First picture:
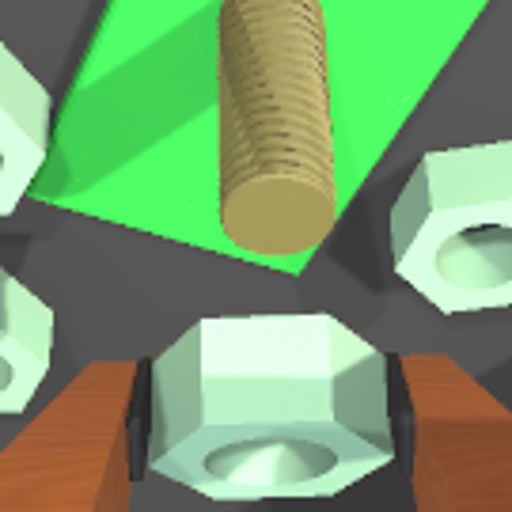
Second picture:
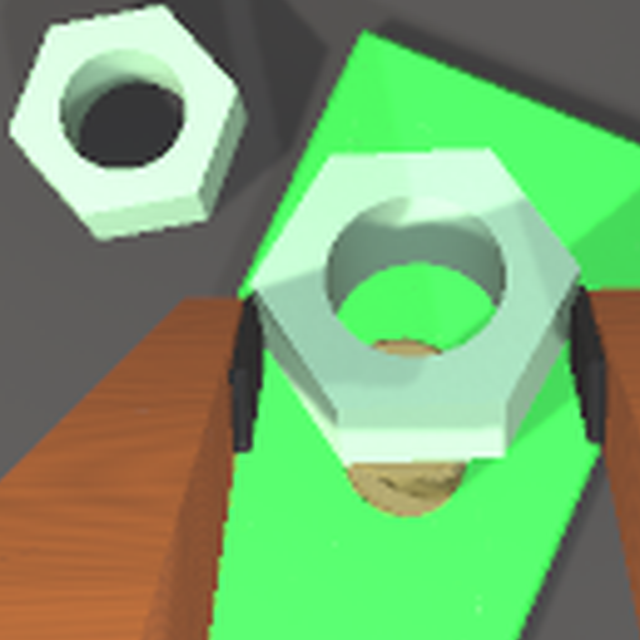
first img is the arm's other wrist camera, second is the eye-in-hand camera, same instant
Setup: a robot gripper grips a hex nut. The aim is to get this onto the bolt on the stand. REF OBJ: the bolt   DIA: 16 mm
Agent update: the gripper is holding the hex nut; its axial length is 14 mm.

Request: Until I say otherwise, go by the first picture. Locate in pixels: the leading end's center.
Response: (267, 360)

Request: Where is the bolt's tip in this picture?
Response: (278, 218)

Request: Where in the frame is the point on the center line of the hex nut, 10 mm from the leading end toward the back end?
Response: (269, 434)

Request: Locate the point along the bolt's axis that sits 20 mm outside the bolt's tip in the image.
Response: (282, 335)

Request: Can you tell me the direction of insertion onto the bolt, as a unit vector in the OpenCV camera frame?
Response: [-0.01, -0.80, 0.61]

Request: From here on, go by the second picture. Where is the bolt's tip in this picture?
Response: (401, 408)

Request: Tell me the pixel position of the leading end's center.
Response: (417, 338)

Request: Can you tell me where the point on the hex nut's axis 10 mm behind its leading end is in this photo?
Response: (415, 292)

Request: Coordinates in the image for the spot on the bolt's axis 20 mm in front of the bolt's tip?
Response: (398, 377)

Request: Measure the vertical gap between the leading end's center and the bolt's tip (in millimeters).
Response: 21.0

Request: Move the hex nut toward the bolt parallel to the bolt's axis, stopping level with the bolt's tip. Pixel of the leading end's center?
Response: (418, 375)

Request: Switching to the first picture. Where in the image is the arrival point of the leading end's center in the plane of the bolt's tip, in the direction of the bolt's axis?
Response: (263, 237)

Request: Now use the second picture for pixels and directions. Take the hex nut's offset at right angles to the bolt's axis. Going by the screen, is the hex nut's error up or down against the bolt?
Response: The error is up on the screen.

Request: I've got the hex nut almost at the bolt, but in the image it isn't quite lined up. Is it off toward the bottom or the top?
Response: top

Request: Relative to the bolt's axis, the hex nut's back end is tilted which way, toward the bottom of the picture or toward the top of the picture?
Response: up

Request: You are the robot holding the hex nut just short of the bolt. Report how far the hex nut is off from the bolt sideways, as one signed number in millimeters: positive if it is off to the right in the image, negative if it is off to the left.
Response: +1.8 mm

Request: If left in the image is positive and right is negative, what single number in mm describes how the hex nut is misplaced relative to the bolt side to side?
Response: -1.8 mm

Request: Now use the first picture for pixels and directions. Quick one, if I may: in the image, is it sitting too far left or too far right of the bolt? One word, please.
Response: left

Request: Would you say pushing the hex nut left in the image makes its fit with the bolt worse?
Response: Yes

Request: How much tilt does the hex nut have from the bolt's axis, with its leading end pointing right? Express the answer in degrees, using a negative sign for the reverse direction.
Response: 0
